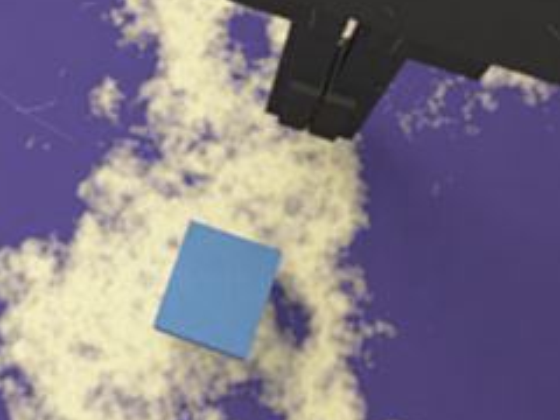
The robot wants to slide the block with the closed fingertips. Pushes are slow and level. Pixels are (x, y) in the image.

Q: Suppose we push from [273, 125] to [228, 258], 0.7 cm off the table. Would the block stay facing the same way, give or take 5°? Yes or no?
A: Yes
